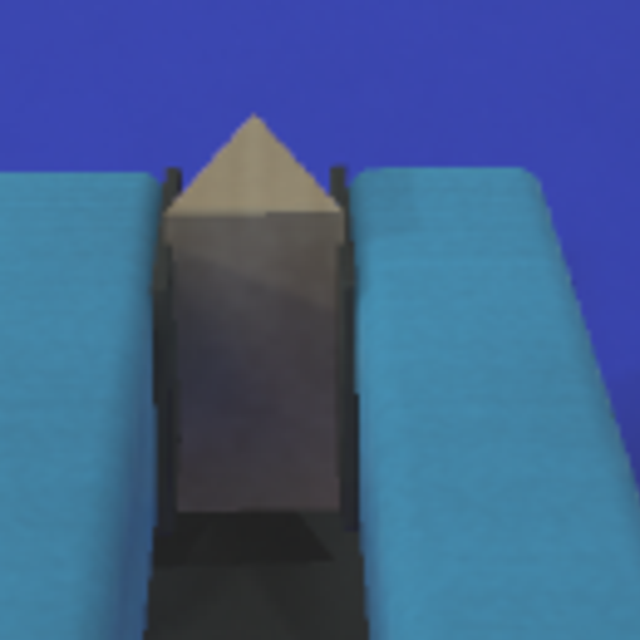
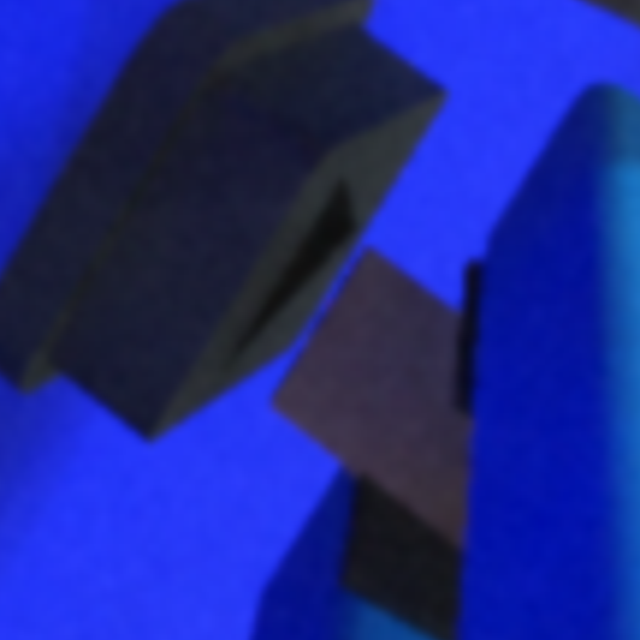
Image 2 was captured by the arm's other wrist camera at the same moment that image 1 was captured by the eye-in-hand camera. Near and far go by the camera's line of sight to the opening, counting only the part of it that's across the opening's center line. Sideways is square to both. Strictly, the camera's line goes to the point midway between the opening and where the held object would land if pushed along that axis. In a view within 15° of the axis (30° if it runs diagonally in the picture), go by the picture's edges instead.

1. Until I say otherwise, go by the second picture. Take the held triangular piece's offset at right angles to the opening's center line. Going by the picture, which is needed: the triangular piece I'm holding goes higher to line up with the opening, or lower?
higher
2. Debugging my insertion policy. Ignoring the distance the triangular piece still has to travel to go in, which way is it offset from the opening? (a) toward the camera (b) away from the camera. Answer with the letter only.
b
